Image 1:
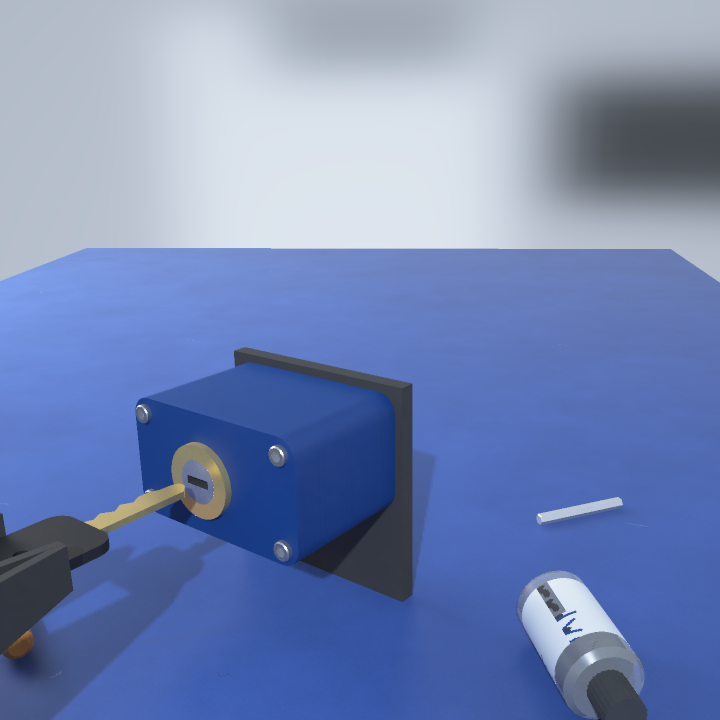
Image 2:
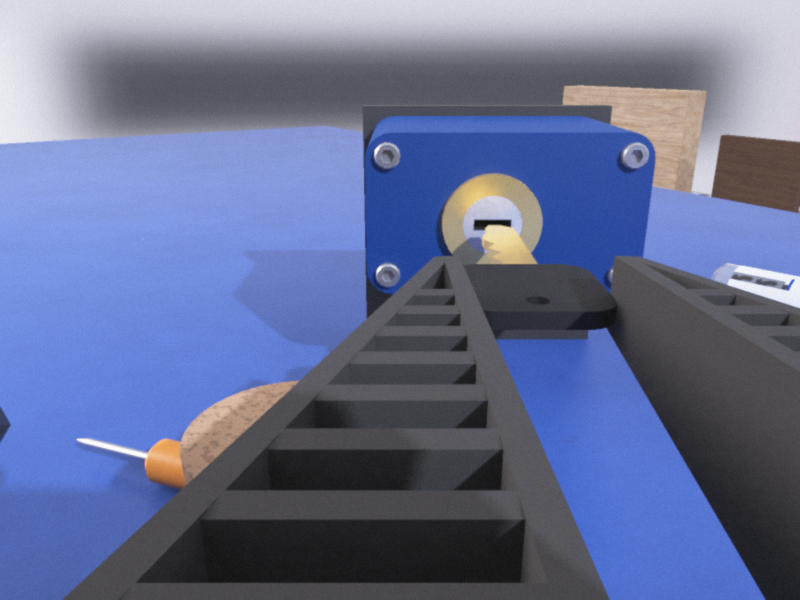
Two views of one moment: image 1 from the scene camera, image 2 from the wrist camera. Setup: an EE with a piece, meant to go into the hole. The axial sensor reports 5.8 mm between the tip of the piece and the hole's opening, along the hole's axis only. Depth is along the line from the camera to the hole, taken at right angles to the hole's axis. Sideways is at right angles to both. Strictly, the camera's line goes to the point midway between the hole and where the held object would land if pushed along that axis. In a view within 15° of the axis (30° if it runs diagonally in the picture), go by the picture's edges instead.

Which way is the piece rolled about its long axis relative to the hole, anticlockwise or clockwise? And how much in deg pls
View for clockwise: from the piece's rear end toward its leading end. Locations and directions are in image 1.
0°

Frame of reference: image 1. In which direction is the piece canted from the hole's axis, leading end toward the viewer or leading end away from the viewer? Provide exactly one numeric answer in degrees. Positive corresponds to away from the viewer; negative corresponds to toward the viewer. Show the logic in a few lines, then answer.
Leading end at [182, 487]
30 mm back along its center line: [99, 524]
If it were straight, that would be at [99, 524]
The difference has a component of 0.0 px toward the viewer
At about 1.84 px/mm, that's 0.0 / 1.84 = 0.0 mm
Its rear end leans asin(0.0 / 30) = 0° that way
Answer: 0

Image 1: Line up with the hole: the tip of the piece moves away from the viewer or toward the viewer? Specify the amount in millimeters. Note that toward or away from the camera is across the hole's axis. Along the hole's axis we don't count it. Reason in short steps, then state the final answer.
Image 1: leading end at [182, 487], hole at [197, 482]
Image 2: leading end at [493, 229], hole at [492, 225]
Let g be the gap along the axis, d the offset away from image 1's camera, and s the offset downward in image 1
s ≈ -0.5 mm
In image 1 it looks 4.9 mm out along the axis: 0.81 g + 0.58 d = 4.9
In image 2 it looks -0.3 mm across the axis (right is positive): -1.0 d - 0.01 s = -0.3
Solving: g = 5.8 mm, d = 0.3 mm
Answer: 0.3 mm toward
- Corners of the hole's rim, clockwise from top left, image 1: [187, 474], [207, 481], [208, 490], [188, 482]
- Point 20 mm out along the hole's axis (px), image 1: [146, 505]
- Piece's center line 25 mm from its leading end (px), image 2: [509, 259]
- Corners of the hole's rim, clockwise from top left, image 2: [473, 219], [511, 219], [510, 230], [473, 230]
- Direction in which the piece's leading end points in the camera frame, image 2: [0.00, -0.34, 0.94]
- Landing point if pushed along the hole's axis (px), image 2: [490, 223]
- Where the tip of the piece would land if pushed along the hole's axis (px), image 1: [196, 481]
